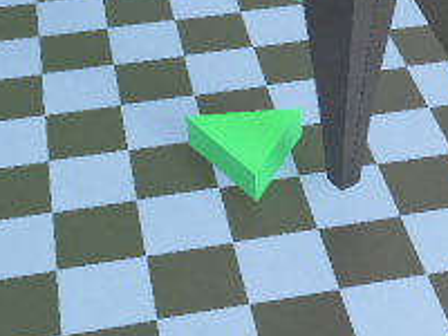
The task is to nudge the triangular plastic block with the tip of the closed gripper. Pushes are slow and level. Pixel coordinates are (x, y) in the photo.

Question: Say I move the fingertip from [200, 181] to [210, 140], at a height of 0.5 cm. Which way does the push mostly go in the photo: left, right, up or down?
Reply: up

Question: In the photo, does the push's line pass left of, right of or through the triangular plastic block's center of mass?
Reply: Left of it

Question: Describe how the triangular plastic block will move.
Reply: It slides, and turns clockwise by about 25° (seen from above).
